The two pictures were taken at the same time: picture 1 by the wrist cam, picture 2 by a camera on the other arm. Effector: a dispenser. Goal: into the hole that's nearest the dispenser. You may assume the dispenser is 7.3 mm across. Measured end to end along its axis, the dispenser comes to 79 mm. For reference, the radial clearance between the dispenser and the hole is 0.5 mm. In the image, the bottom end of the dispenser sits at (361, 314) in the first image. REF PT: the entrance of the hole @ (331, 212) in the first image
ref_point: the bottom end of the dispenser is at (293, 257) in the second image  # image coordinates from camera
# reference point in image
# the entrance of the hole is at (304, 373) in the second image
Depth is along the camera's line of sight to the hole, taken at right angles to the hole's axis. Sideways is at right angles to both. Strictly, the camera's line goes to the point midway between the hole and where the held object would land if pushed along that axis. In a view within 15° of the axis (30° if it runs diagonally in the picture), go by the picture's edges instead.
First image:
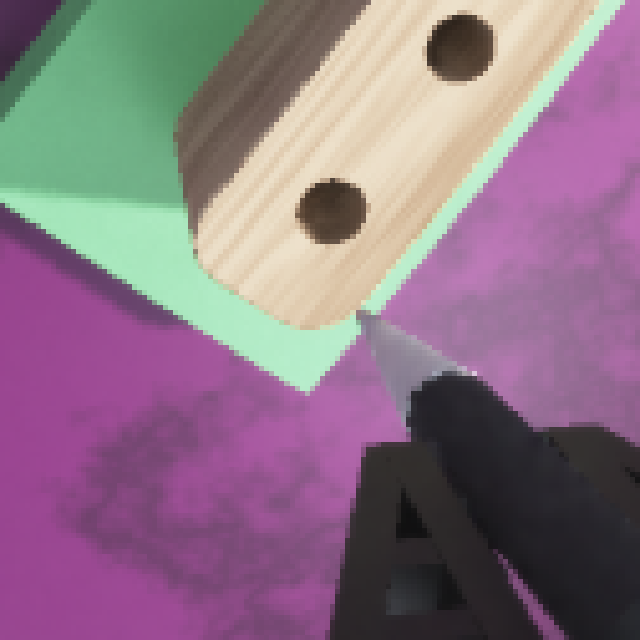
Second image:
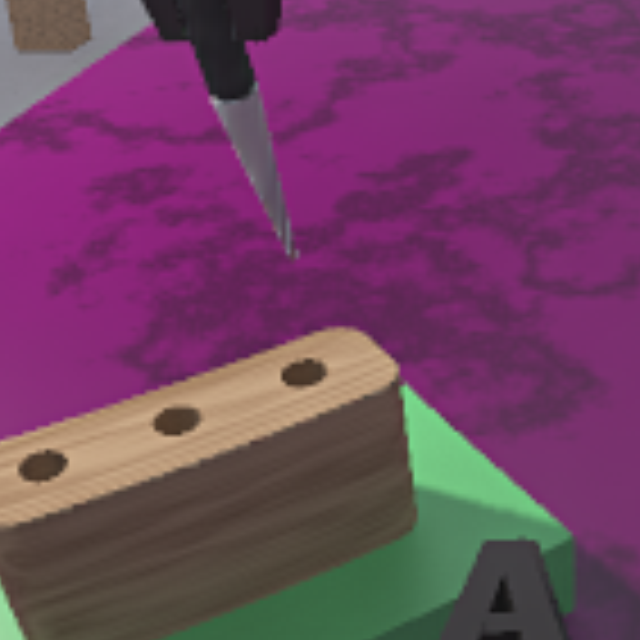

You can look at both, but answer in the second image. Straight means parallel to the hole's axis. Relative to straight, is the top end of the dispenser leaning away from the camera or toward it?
It leans 10 degrees toward the camera.
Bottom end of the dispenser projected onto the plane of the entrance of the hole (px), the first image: (328, 228)
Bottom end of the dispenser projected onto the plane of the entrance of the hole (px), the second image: (311, 367)
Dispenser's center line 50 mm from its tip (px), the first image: (511, 481)

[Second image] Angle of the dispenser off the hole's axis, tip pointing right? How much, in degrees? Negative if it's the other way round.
8

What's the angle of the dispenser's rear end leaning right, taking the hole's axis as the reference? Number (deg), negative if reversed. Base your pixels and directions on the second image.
-8

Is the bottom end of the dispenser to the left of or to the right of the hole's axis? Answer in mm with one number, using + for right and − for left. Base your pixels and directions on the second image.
1.4

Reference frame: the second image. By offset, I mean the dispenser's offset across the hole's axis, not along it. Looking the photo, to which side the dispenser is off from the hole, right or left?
Right

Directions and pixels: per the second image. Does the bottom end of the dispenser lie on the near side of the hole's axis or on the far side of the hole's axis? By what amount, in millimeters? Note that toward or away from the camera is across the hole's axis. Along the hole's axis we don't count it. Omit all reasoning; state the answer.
Far side, 1.5 mm

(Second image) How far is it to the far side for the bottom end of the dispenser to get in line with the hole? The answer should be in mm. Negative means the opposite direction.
-1.5
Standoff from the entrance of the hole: 22.2 mm
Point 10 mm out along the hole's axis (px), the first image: (346, 247)
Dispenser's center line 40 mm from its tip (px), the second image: (221, 52)
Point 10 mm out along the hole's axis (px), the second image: (296, 325)
